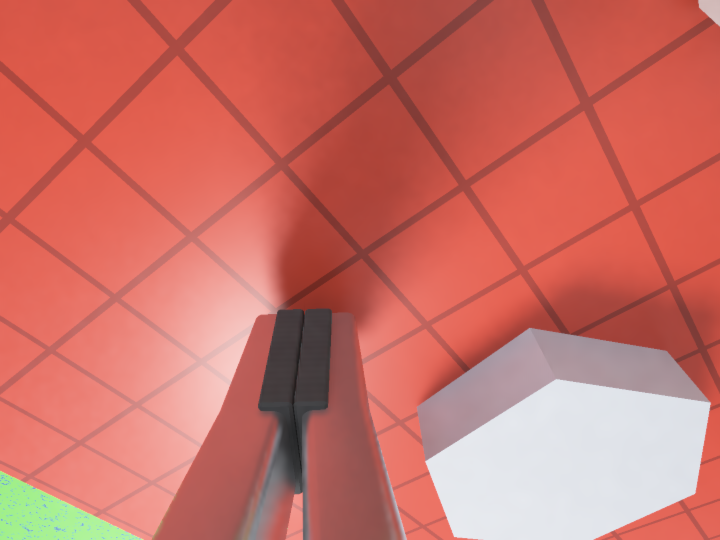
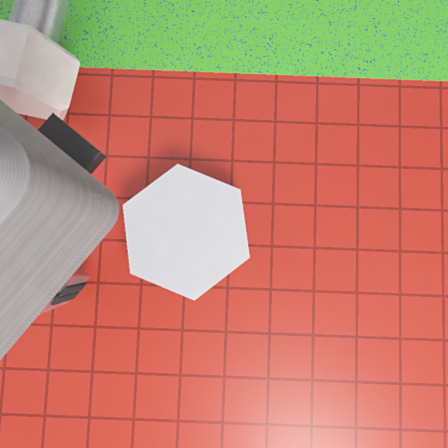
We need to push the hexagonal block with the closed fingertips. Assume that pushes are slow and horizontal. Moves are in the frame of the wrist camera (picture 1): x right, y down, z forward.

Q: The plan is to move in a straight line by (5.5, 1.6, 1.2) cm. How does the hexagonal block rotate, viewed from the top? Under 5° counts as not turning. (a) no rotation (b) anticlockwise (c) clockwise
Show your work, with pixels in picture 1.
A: The push goes from (308, 353) to (540, 411).
In picture 1, it goes mostly right.
The center of mass is at (553, 449).
The push's line passes above the center of mass.
Pushing right, above the center of mass, turns it clockwise.
Answer: c

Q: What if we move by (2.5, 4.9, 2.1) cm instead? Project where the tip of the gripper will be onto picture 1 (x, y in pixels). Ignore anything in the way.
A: (411, 524)
